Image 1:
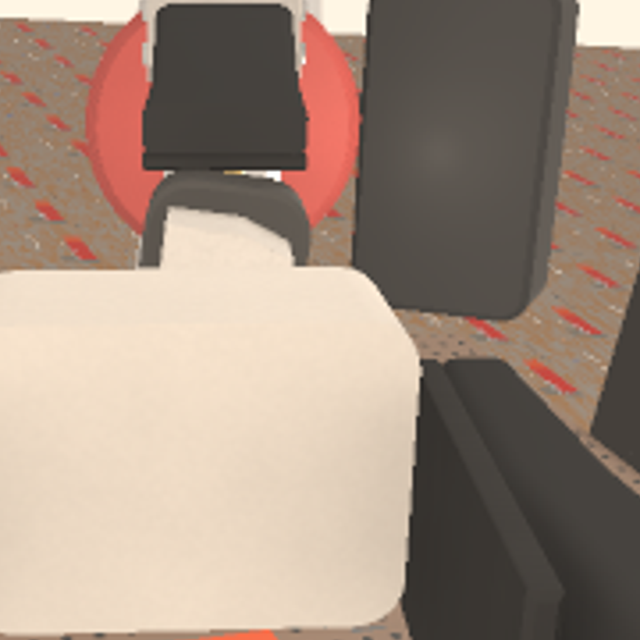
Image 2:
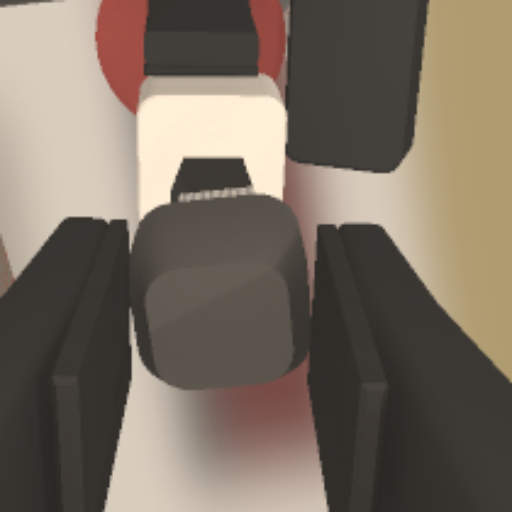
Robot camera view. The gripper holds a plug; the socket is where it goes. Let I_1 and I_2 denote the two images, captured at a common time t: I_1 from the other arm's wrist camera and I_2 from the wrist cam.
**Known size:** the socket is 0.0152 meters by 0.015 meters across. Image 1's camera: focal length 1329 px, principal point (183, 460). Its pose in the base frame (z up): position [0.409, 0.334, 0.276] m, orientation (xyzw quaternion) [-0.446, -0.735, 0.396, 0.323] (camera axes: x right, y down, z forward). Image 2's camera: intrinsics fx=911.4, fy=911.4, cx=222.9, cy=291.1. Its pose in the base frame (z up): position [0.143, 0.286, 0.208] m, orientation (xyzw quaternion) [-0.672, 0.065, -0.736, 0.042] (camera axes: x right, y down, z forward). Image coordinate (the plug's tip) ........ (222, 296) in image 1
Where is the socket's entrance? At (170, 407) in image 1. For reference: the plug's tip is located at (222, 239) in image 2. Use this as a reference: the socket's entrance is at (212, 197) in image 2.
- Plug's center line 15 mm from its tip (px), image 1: (221, 269)
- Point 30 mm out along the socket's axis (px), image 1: (159, 311)
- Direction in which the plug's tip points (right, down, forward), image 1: [-0.03, 0.34, -0.94]
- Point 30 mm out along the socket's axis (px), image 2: (218, 269)
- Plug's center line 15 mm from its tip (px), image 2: (221, 278)
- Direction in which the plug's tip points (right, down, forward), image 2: [0.01, -0.39, 0.92]
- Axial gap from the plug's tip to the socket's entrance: 35.1 mm
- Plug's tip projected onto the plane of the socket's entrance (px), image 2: (214, 158)
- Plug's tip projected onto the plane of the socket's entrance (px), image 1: (251, 404)

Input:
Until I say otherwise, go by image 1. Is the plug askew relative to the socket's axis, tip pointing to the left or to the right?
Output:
Left

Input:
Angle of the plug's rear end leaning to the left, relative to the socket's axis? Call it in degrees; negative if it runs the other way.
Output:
-4

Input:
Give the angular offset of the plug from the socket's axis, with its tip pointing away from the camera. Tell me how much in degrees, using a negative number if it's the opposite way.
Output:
-4

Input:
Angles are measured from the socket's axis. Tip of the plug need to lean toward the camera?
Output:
No

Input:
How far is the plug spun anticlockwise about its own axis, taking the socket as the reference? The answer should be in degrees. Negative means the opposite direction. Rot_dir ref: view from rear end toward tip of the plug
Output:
7
